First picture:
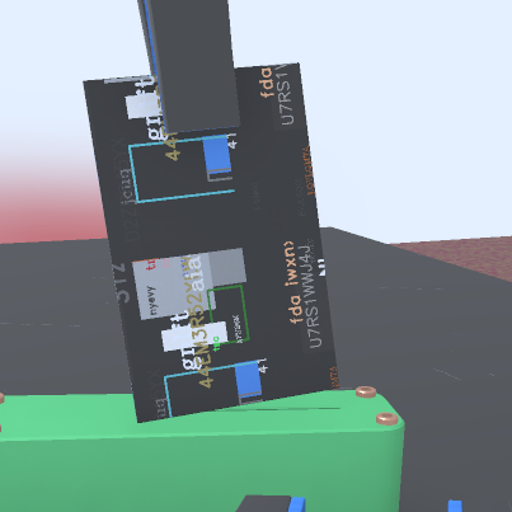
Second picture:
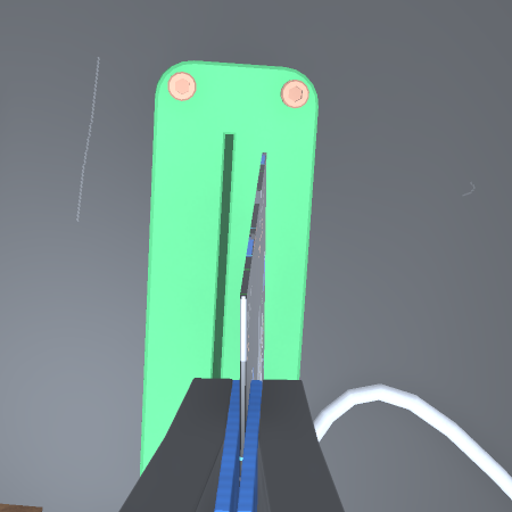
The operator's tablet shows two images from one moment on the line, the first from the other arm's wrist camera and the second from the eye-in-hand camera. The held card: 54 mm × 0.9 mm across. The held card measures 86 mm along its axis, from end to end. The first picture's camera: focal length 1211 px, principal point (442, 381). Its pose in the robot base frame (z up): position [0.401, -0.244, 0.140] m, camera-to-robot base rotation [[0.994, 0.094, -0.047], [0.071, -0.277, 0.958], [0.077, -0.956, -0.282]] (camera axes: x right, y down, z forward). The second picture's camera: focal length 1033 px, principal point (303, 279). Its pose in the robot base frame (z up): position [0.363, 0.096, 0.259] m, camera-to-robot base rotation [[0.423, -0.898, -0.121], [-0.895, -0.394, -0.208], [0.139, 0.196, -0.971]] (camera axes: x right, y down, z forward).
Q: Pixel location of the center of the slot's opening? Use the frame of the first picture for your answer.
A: (243, 409)
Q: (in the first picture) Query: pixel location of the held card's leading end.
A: (240, 405)
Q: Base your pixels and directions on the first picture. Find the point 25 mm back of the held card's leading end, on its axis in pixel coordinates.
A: (227, 312)
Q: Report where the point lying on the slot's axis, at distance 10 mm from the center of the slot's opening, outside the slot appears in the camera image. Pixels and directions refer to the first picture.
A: (244, 373)
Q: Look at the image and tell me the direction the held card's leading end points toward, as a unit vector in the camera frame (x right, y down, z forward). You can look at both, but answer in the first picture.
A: [0.10, 0.97, 0.21]
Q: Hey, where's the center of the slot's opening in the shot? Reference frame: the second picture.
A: (222, 260)
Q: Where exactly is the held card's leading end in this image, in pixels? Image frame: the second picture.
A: (263, 274)
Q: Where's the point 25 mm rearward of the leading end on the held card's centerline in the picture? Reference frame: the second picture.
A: (258, 316)
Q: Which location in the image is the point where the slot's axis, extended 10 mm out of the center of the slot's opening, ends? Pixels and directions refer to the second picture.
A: (225, 268)
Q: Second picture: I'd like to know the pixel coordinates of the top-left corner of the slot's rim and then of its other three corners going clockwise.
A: (225, 136), (233, 137), (220, 378), (212, 378)
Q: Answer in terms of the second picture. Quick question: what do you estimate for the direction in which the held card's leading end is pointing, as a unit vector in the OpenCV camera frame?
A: [0.00, -0.33, 0.94]
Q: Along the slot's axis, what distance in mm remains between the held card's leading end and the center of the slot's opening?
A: 4.0 mm
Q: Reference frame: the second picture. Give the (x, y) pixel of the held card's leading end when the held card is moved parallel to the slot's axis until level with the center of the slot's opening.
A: (261, 271)
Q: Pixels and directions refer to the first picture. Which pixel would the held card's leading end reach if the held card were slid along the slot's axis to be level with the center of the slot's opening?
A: (240, 419)
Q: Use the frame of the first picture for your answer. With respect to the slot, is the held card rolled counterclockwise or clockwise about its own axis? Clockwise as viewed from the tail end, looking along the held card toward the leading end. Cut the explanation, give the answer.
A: Counterclockwise
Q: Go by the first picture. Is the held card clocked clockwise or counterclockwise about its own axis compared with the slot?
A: Counterclockwise
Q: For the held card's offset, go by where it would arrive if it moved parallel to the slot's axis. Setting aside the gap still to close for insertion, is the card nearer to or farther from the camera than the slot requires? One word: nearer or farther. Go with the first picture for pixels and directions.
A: nearer
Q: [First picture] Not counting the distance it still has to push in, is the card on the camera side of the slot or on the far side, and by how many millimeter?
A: On the camera side, 8.8 mm.
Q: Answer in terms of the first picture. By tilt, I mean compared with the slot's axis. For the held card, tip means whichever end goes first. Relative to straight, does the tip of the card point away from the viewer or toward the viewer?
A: toward
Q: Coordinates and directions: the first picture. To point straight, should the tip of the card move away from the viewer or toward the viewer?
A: away
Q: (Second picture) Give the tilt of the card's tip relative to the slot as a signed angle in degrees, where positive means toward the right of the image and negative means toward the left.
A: +8°
